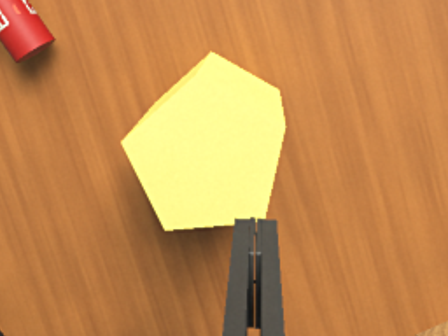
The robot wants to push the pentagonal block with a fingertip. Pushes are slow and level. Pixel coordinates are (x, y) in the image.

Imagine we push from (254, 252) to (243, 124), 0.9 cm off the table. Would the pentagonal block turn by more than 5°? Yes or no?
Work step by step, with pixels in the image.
In the image, it goes mostly up.
The center of mass is at (213, 135). Projected to the push's height, it's at (217, 123).
The push's line passes right of the center of mass.
Pushing up, right of the center of mass, turns it counterclockwise.
Answer: Yes
